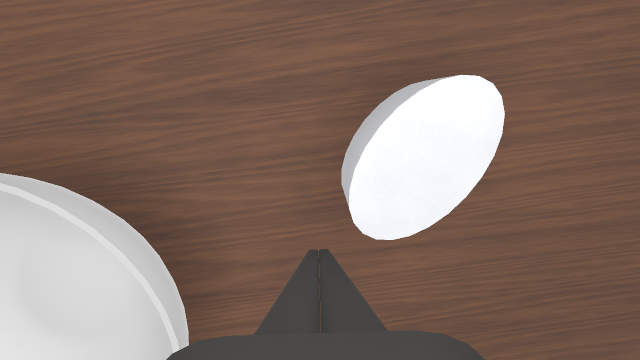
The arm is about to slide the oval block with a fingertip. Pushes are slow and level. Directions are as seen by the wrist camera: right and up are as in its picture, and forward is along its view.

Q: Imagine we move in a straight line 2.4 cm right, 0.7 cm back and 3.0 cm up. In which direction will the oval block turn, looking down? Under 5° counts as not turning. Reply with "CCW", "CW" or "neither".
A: neither
